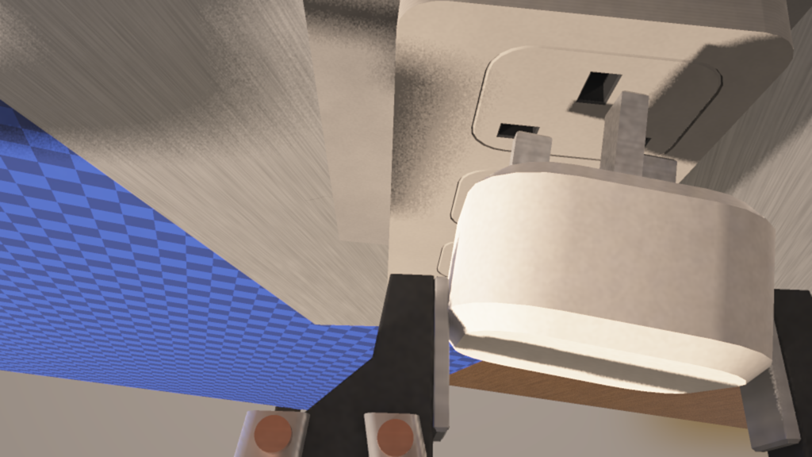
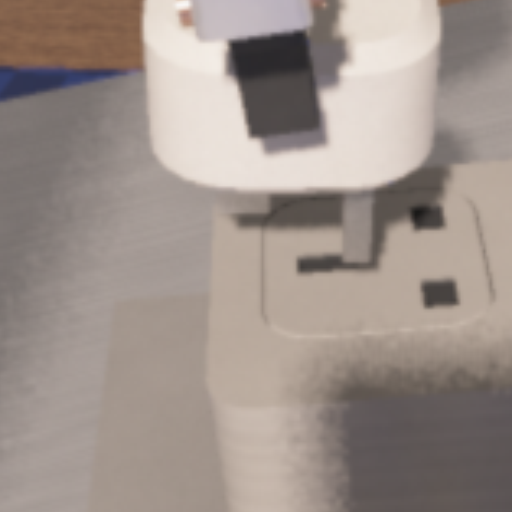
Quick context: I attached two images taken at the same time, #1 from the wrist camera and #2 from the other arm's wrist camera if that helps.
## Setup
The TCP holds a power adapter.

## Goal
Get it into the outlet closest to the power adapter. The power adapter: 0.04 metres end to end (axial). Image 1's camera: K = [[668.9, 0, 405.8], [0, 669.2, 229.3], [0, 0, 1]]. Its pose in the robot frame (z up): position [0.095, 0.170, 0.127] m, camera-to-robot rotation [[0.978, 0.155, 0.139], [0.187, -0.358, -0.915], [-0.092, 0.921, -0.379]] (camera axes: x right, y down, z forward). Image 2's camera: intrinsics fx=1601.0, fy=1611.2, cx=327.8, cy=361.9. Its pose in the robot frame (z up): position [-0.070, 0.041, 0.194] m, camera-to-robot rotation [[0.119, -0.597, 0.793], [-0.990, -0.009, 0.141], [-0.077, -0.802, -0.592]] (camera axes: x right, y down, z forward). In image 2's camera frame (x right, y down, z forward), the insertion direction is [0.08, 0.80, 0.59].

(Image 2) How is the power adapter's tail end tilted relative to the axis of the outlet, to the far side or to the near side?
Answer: near side
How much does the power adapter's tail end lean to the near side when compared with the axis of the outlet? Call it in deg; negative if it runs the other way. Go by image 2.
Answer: +5
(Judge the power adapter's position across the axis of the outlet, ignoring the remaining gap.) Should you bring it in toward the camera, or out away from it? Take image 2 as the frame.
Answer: In toward the camera
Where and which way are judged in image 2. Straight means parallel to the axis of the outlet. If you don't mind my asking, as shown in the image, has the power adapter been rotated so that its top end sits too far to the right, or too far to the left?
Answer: Its top end sits 5° too far to the right.
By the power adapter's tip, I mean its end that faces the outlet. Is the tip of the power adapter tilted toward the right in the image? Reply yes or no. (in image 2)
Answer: no
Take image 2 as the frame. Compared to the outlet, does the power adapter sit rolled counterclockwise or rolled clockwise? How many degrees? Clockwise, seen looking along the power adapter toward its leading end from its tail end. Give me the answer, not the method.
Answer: 0°
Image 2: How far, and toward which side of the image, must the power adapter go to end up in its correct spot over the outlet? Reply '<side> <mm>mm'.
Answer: right 12mm
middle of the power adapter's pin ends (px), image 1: [611, 124]
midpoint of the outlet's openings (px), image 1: [586, 111]
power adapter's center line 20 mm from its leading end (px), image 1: [598, 239]
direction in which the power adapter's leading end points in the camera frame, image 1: [0.18, -0.94, 0.29]
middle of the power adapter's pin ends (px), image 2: [291, 208]
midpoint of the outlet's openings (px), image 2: [373, 258]
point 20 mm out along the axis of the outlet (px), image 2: [365, 146]
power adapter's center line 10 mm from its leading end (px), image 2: [291, 153]
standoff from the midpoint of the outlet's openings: 10 mm
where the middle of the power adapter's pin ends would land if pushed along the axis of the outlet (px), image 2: [297, 263]
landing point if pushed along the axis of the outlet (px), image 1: [609, 73]
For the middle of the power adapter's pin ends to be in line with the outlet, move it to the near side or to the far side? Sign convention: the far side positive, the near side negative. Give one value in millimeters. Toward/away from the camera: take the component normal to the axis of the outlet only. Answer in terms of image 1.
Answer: +11
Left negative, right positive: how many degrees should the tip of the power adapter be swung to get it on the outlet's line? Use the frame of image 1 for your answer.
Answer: -6°
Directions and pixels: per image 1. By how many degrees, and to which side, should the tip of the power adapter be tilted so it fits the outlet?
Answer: 6° to the left
